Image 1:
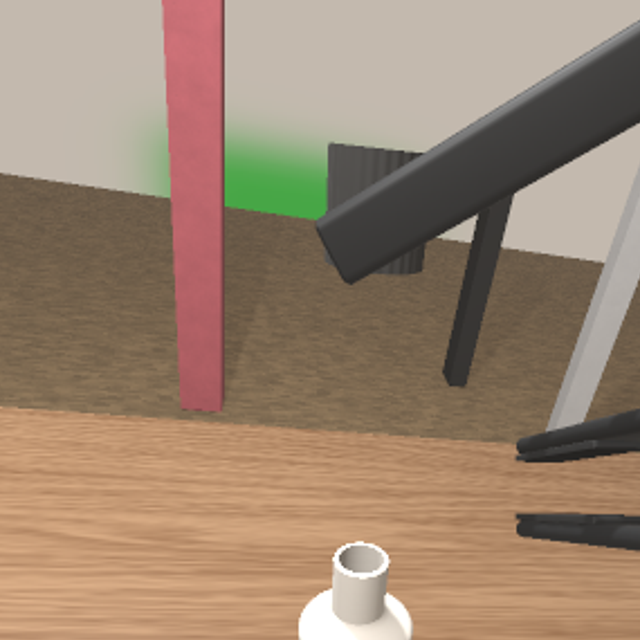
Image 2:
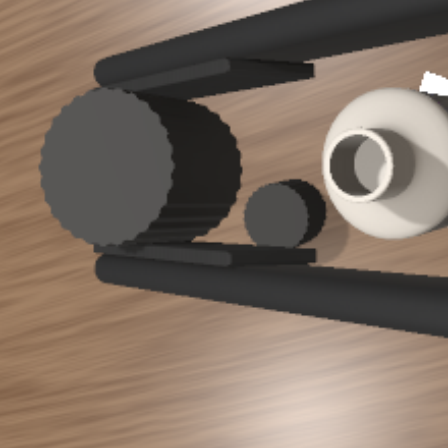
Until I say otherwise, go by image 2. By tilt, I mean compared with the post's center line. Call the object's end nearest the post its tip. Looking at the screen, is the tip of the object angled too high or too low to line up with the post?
Too low
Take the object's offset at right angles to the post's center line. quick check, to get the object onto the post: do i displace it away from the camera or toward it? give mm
toward the camera, 2 mm
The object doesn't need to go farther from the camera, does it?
No, it doesn't.
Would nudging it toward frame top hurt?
Yes
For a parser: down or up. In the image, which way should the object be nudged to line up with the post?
down
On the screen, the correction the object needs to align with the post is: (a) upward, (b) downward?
(b) downward
